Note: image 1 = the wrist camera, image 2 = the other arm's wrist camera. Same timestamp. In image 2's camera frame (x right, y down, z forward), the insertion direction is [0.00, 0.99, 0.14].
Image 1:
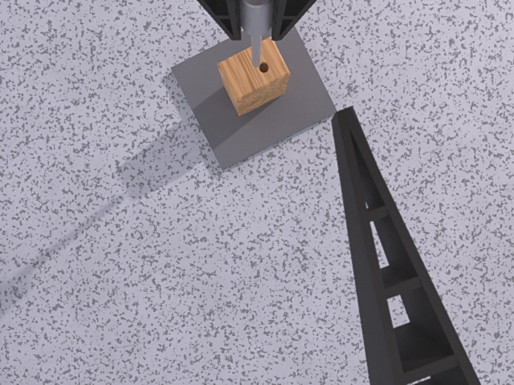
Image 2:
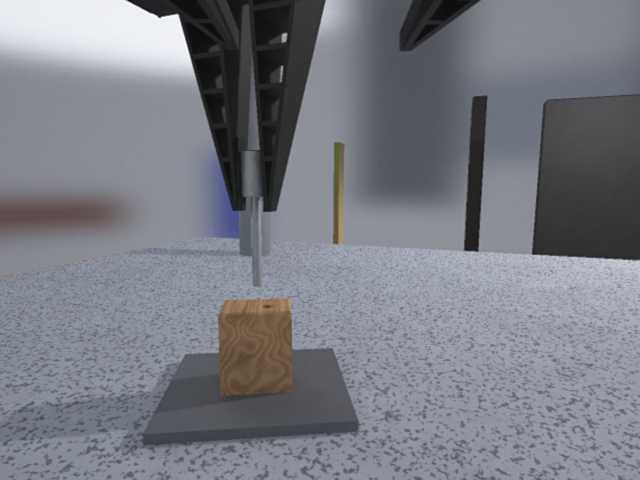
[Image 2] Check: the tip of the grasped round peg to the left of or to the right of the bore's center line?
Left

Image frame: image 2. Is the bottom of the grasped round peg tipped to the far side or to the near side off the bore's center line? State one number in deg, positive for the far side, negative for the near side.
0
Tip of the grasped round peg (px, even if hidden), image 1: [256, 63]
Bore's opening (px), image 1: [263, 67]
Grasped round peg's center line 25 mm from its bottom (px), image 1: [256, 41]
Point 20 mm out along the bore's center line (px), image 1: [264, 52]
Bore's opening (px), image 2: [266, 306]
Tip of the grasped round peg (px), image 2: [257, 286]
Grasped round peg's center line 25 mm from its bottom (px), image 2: [256, 234]
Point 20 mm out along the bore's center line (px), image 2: [266, 265]
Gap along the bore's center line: 9.8 mm
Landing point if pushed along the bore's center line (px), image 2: [257, 306]
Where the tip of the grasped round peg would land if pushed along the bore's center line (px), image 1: [256, 70]
